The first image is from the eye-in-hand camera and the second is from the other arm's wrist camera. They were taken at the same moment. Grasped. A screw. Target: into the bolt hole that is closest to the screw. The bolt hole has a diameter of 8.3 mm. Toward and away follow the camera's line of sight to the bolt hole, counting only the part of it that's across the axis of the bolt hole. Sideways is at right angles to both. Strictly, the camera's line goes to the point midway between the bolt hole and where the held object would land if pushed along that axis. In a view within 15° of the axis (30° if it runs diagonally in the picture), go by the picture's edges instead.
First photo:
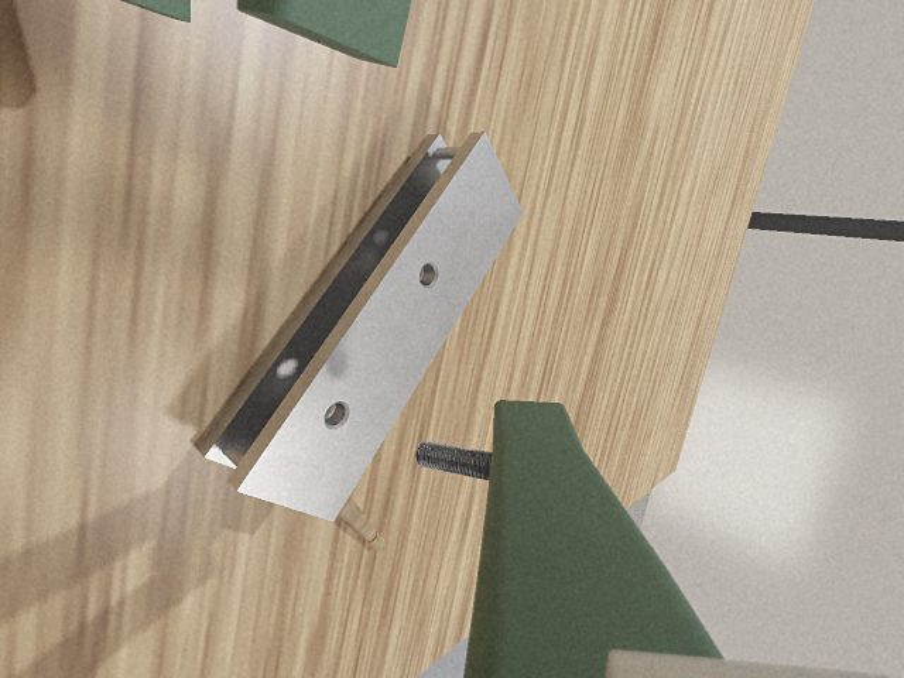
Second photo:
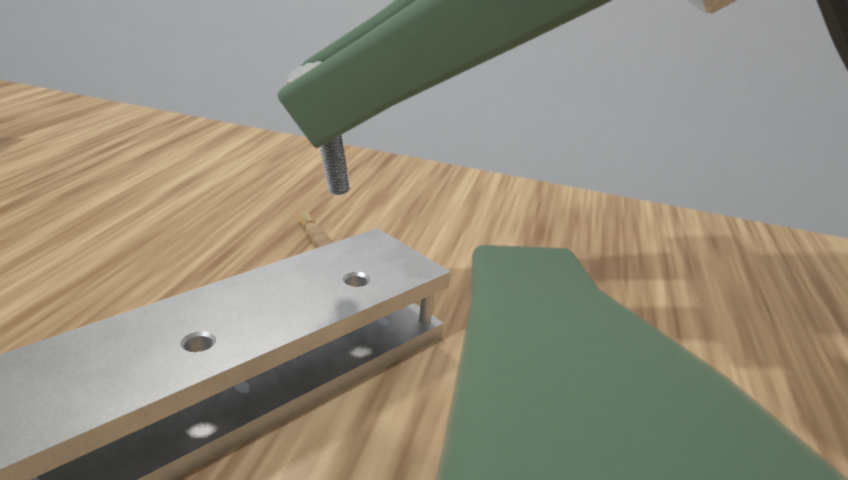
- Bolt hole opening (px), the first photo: (337, 415)
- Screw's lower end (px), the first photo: (422, 453)
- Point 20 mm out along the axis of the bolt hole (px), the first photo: (373, 437)
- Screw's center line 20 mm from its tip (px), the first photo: (476, 463)
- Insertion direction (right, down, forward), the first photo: [-0.75, -0.25, 0.62]
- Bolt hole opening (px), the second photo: (356, 279)
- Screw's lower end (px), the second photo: (339, 189)
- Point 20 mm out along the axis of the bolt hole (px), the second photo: (359, 231)
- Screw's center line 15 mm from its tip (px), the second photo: (332, 152)
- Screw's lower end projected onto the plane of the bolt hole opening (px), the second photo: (336, 273)
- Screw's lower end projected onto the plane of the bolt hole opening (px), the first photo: (356, 415)

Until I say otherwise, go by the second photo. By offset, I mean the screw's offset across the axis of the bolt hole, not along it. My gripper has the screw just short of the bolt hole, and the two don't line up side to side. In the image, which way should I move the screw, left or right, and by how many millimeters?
Right, 7 mm

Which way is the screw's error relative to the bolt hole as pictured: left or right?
Left

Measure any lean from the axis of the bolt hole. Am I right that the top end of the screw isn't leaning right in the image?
Yes

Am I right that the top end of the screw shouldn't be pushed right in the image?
No

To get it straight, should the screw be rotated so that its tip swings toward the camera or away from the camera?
Toward the camera

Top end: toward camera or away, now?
toward

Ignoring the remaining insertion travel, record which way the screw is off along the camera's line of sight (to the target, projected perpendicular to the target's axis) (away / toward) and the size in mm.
Away, 4 mm

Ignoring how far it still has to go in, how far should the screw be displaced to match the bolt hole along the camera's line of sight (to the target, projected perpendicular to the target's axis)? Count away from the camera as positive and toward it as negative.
-4 mm
